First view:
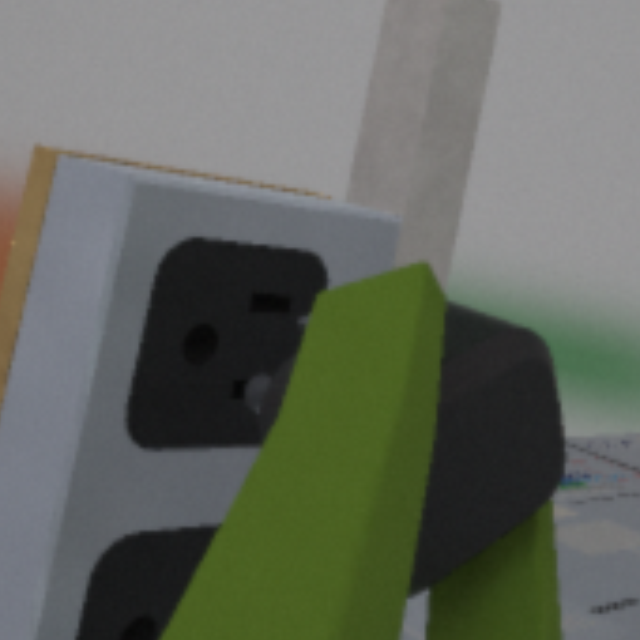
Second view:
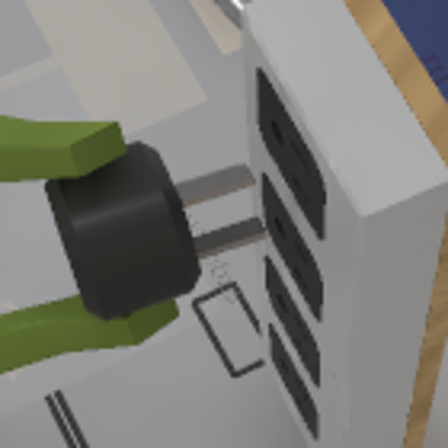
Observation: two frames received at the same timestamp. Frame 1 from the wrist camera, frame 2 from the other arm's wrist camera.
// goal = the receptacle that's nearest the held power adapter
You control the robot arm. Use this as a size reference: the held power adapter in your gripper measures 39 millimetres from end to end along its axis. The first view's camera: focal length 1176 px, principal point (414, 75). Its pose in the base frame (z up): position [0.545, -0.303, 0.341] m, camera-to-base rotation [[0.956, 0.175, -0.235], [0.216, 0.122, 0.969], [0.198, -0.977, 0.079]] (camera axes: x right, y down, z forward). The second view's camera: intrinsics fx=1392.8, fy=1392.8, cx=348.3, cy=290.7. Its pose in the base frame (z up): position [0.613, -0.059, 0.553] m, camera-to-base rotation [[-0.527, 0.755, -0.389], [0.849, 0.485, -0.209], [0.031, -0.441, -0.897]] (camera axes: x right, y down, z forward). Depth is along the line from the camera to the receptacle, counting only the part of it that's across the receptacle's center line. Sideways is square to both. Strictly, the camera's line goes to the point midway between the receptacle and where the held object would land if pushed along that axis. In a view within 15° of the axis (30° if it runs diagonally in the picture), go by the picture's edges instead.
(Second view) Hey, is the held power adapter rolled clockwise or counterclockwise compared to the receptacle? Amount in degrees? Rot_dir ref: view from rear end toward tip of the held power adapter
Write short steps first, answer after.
Across its tip, its midline runs from (243, 158) to (257, 216)
Matched to the receptacle, that would run from (248, 170) to (252, 205)
So it's rolled about 28° counterclockwise
Answer: 28° counterclockwise
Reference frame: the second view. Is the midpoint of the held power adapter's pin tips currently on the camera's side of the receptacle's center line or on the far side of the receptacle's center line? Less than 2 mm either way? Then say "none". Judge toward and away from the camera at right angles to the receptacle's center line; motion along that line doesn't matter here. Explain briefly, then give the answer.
The second view: tip at (250, 188), receptacle at (290, 155)
The first view: tip at (293, 372), receptacle at (234, 345)
Let g be the gap along the axis, d the offset away from the second view's camera, and s the offset downward in the second view
s ≈ 3.0 mm
In the second view it looks 9.9 mm out along the axis: 0.97 g + 0.23 d = 9.9
In the first view it looks 0.3 mm across the axis (down is positive): 0.97 d + 0.24 s = 0.3
Solving: g = 10.3 mm, d = -0.4 mm
Answer: none
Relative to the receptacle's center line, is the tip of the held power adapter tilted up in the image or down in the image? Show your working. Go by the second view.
Tip at (250, 188)
30 mm back along its center line: (107, 234)
If it were straight, that would be at (112, 246)
The difference has a component of 12.9 px up in the image
At about 5.1 px/mm, that's 12.9 / 5.1 = 2.5 mm
Its rear end leans asin(2.5 / 30) = 5° that way, so its tip points down in the image
Answer: down
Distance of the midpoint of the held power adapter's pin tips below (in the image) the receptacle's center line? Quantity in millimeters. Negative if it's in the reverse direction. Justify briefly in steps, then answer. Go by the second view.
Tip at (250, 188), receptacle at (290, 155)
Gap along the axis ≈ 10.3 mm
Pushed straight in, it lands at (296, 168)
Its miss has a component of 14.8 px down in the image
Scale that way ≈ 4.95 px/mm
Offset = 14.8 / 4.95 = 3.0 mm
Answer: 3.0
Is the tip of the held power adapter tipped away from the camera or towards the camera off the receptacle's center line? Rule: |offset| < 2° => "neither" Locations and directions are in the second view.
towards
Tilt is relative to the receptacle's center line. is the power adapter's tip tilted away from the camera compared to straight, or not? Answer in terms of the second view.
no
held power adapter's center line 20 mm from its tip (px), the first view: (381, 416)
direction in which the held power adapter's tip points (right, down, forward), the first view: [-0.63, -0.08, 0.77]
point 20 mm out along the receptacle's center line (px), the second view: (200, 193)
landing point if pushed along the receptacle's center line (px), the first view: (247, 353)
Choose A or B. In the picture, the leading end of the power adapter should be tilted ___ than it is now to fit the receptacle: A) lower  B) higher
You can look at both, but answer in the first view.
A
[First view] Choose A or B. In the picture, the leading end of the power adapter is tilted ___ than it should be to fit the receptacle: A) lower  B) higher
B
